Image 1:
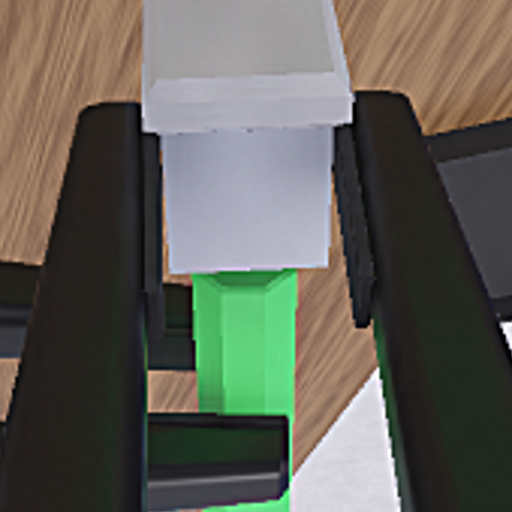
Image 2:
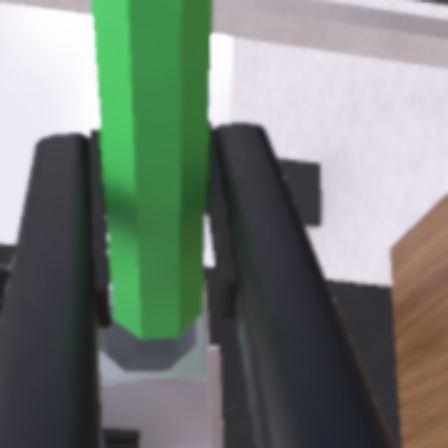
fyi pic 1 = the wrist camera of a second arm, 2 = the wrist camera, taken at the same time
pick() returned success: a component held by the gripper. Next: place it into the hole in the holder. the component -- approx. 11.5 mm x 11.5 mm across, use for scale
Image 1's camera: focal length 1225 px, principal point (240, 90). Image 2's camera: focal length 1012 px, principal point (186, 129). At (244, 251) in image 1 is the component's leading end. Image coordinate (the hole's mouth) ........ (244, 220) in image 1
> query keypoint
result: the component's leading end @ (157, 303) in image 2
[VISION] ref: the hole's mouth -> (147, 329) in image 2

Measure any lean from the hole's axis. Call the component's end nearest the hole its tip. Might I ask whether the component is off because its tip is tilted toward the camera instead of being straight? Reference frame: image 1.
Yes

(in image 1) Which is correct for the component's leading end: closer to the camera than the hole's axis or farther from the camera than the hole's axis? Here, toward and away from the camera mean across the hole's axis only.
Farther

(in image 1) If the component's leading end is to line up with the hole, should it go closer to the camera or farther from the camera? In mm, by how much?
1.7 mm closer

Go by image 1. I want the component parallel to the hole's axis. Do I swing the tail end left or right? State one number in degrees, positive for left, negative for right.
0
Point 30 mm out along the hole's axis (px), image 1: (247, 410)
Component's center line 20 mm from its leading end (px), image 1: (246, 368)
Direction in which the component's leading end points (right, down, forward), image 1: [-0.01, -0.78, -0.62]
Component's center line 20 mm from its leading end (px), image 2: (155, 203)
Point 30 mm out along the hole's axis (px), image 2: (126, 181)
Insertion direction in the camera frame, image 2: [0.05, 0.70, 0.71]
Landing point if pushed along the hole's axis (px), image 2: (160, 328)
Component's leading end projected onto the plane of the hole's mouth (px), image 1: (244, 210)
